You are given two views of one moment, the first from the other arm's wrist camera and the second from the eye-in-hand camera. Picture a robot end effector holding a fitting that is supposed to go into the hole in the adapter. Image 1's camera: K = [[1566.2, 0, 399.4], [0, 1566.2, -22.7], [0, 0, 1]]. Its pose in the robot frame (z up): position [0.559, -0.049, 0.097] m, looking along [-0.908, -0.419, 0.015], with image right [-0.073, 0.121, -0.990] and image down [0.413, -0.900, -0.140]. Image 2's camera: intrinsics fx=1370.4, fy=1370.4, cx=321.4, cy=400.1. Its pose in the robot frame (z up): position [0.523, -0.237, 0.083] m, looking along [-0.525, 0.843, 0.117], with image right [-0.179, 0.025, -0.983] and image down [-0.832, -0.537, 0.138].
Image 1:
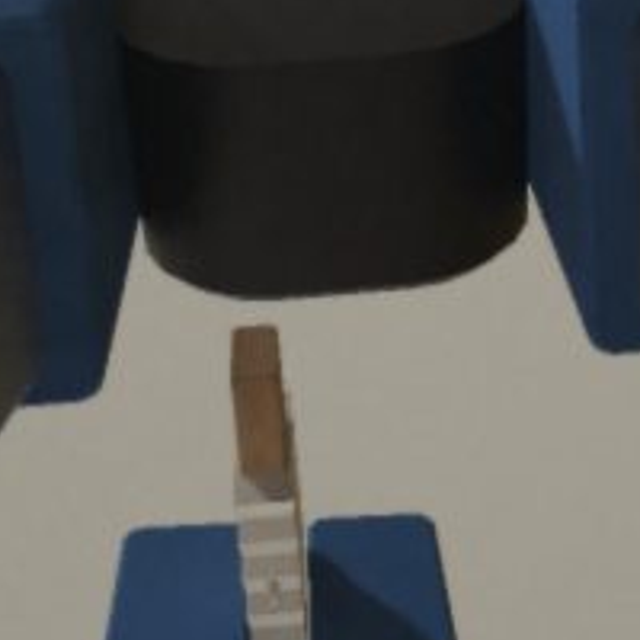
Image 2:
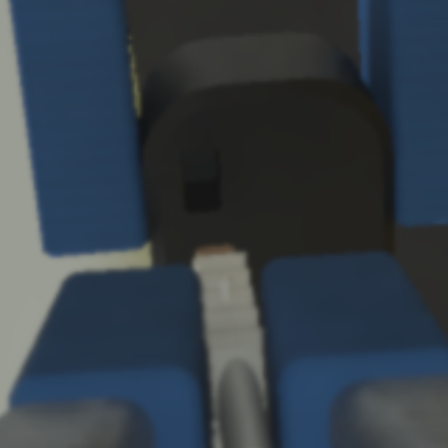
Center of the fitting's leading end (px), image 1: (254, 350)
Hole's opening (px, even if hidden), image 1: (234, 234)
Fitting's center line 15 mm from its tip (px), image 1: (270, 508)
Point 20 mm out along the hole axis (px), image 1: (259, 467)
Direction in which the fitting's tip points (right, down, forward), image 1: [-0.05, -0.91, -0.41]
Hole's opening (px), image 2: (202, 182)
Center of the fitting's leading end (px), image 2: (216, 275)
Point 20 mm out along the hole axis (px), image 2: (217, 266)
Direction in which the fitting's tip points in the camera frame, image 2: [-0.14, -0.51, 0.85]
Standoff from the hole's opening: 12.9 mm
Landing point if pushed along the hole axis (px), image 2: (207, 221)
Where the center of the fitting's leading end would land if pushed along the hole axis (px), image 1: (238, 200)
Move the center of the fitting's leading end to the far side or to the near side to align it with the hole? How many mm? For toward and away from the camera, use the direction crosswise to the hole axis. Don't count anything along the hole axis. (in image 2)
Near side, 4.2 mm
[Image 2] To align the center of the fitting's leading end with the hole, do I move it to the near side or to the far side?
Near side
